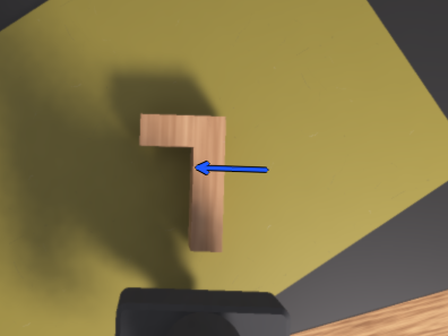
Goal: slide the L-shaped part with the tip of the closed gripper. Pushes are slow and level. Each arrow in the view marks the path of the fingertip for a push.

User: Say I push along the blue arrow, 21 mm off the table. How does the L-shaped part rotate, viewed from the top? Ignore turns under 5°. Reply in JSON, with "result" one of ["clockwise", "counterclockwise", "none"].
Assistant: {"result": "none"}
